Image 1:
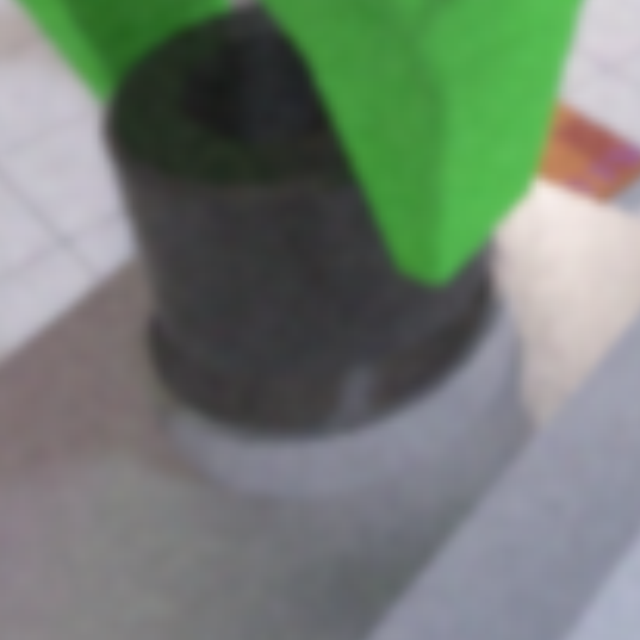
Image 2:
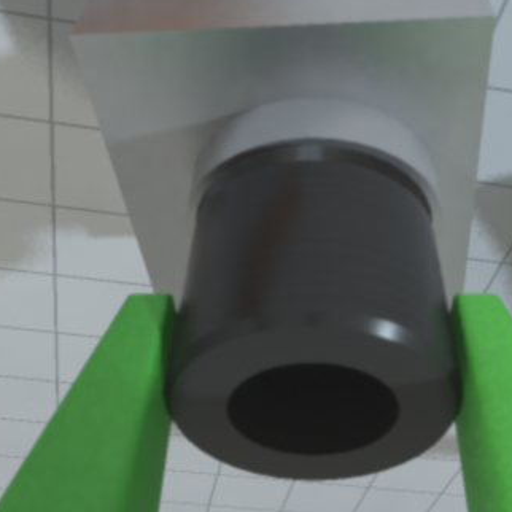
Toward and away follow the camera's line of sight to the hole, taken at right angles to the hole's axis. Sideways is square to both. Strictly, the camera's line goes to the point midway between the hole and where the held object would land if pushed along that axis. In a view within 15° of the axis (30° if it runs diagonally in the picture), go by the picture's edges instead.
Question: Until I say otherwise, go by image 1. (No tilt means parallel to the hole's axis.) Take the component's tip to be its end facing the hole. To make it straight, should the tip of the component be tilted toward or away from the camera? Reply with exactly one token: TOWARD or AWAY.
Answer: AWAY

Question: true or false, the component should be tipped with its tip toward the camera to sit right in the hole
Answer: false

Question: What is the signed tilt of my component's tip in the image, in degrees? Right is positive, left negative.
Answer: -2.3°

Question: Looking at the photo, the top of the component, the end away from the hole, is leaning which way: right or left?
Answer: right

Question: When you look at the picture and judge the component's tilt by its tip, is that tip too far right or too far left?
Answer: The tip is too far left.

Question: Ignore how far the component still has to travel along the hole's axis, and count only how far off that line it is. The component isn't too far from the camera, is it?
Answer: Yes, it is.

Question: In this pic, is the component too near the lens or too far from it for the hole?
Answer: Too far

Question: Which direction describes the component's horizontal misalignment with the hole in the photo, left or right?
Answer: Right

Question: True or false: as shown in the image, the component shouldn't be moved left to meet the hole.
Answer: False
